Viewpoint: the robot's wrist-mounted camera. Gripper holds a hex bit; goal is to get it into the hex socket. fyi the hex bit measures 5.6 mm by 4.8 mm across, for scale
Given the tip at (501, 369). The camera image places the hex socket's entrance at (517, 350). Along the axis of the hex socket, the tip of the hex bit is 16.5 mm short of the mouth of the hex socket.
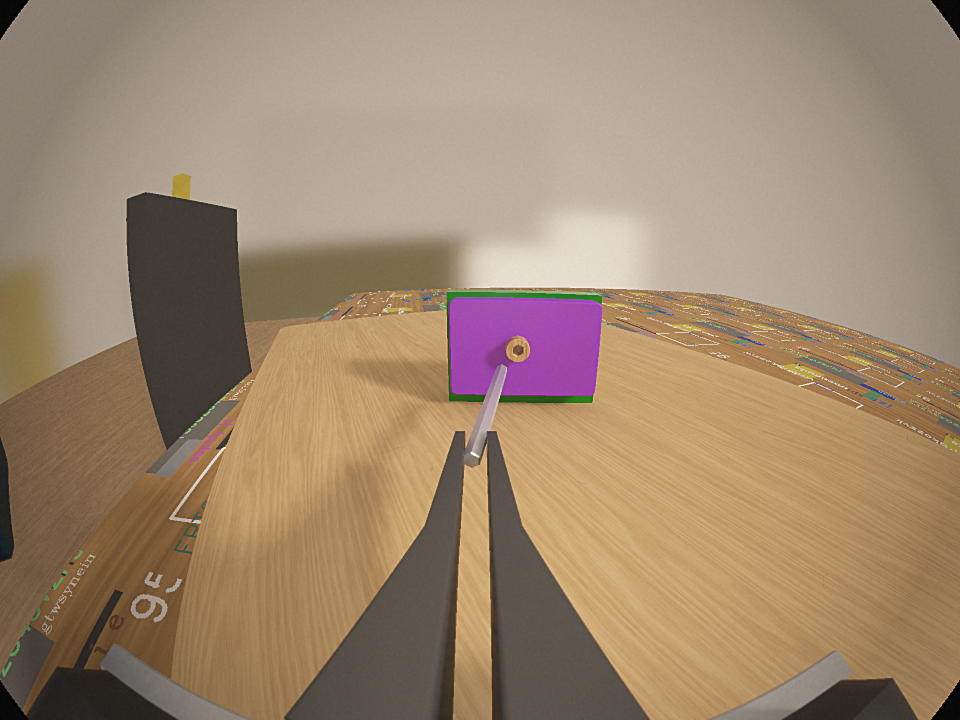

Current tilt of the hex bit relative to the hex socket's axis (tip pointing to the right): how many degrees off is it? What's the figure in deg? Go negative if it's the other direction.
6

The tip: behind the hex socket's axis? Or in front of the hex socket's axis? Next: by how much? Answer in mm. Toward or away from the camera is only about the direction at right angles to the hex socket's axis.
behind, 4 mm

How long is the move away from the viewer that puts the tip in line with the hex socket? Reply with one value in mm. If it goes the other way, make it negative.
-4
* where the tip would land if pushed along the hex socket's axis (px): (501, 359)

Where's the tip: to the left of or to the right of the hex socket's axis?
left

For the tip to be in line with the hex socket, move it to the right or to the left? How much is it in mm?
right, 9 mm
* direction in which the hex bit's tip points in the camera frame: [0.16, -0.29, 0.94]
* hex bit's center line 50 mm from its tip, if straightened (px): (502, 414)
